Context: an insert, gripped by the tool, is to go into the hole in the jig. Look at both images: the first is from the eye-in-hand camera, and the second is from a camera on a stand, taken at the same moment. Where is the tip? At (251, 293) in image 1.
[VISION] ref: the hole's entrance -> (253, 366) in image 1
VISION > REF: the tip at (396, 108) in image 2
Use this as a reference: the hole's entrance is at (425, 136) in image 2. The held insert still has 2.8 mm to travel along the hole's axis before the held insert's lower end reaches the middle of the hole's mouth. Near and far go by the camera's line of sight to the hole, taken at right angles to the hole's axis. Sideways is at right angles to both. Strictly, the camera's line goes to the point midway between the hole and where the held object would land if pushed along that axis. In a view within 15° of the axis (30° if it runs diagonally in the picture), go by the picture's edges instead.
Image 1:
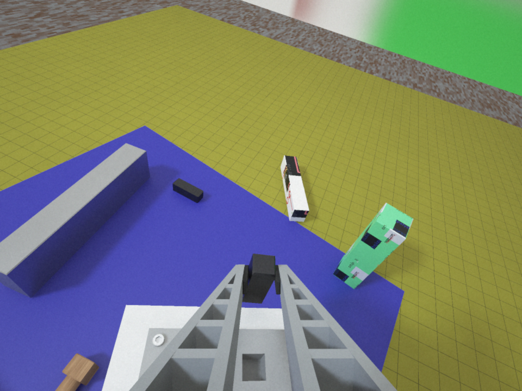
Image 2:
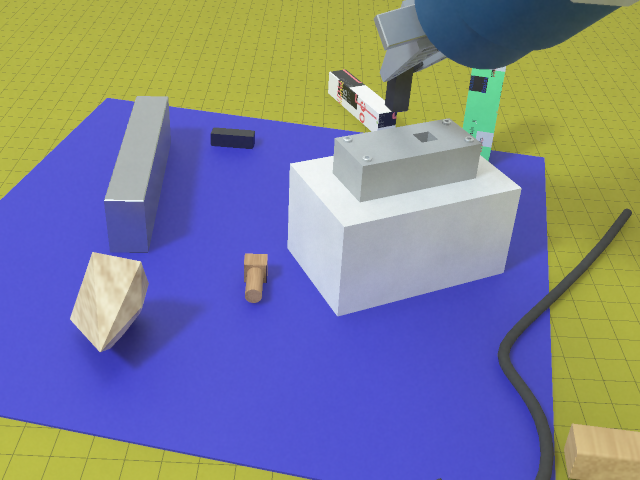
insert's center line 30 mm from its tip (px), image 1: (263, 267)
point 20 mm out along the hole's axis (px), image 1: (262, 356)
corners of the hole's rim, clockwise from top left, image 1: (242, 353), (264, 353), (266, 380), (242, 381)
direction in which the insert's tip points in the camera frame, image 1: [-0.20, 0.66, 0.72]
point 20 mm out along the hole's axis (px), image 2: (429, 105)
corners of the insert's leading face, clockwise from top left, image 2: (386, 106), (399, 104), (406, 111), (392, 112)
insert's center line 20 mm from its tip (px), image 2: (399, 78)
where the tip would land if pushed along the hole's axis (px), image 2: (395, 113)
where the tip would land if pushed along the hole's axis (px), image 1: (250, 295)
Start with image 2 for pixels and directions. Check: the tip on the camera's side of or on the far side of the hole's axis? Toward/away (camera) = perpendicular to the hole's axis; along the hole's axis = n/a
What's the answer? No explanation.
far side
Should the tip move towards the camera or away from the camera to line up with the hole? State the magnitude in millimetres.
towards, 28.2 mm
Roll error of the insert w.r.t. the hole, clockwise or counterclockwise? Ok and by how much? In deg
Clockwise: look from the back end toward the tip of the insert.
clockwise, 2.9°
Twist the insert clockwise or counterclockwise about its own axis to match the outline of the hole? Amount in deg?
counterclockwise, 2.9°
